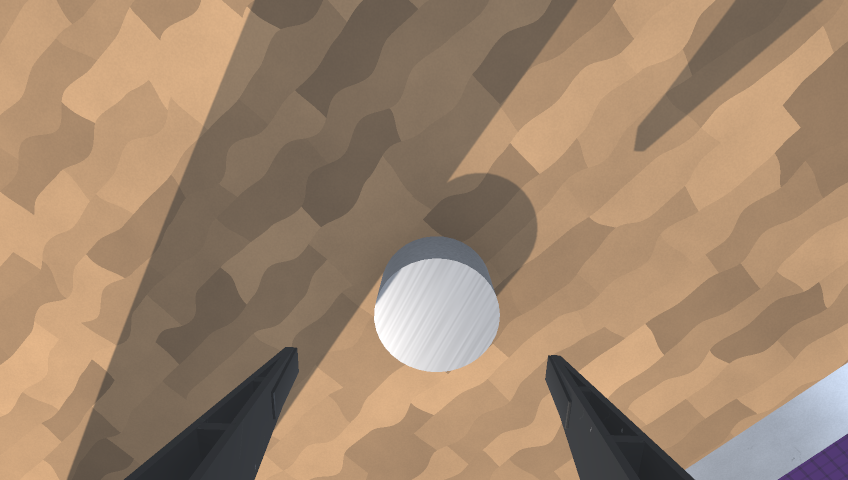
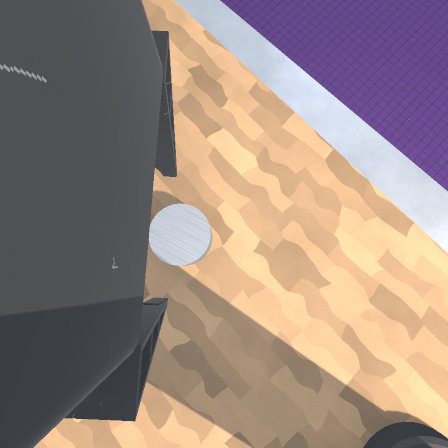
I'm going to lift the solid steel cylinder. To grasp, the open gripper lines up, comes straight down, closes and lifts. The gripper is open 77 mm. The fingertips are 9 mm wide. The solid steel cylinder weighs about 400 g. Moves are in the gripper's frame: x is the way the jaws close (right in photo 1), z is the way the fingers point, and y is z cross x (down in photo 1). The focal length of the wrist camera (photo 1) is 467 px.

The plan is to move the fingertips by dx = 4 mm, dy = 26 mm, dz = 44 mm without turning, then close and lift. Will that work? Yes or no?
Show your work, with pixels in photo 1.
Open fingertips: [339, 357] and [524, 363]
Their height above the table: 20 mm
Way in: clear.
The fingers overlap it by 8 mm from their tips.
They only catch its edge, so the first finger pushes it aside.
Answer: No

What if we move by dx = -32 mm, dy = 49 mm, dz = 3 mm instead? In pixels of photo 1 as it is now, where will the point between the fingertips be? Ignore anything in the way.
[325, 478]

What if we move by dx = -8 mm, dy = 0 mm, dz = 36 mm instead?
[401, 311]

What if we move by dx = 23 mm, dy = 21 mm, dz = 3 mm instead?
[491, 416]

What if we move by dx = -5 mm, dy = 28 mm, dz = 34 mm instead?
[410, 377]

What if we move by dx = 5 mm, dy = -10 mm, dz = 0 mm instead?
[438, 334]

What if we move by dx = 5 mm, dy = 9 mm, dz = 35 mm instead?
[435, 333]

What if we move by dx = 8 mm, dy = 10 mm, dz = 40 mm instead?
[444, 330]
